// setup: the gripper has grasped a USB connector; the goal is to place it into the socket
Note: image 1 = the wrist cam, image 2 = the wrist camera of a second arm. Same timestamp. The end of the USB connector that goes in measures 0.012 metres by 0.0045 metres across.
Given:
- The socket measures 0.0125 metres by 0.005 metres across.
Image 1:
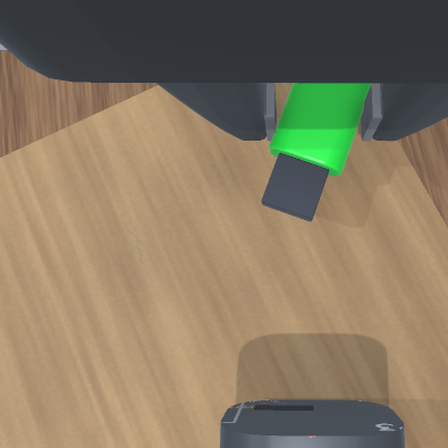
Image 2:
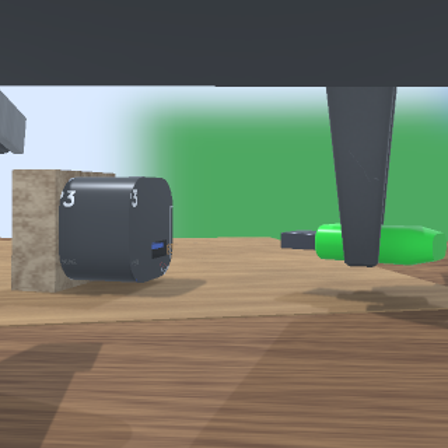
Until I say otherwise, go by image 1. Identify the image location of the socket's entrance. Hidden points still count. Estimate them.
(283, 407)

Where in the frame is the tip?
(286, 212)

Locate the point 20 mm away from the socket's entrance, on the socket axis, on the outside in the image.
(284, 310)

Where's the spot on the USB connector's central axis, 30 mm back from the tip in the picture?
(329, 93)

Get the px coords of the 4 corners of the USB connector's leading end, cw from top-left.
(260, 201), (312, 219), (311, 222), (261, 205)

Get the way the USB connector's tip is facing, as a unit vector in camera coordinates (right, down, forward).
[-0.33, 0.92, -0.21]

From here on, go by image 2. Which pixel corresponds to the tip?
(290, 238)

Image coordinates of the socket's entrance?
(159, 249)

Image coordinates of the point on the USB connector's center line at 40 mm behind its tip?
(428, 246)

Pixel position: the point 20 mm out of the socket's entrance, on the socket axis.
(221, 250)

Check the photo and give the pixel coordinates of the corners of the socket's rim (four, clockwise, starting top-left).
(151, 242), (166, 239), (166, 255), (151, 259)

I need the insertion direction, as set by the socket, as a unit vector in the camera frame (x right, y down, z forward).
[-0.96, 0.00, 0.27]

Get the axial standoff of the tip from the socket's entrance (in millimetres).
41 mm

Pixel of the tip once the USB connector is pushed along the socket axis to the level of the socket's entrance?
(159, 235)

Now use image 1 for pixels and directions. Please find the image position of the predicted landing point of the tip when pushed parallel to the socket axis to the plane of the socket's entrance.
(285, 412)

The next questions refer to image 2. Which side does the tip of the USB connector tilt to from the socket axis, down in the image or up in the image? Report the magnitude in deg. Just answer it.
up, 2°

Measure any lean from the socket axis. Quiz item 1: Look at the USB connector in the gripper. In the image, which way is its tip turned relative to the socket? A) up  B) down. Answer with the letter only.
A

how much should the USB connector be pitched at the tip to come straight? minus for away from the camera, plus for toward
+19°

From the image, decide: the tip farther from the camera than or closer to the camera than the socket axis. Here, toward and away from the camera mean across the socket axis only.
closer

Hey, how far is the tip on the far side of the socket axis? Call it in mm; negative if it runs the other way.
-1
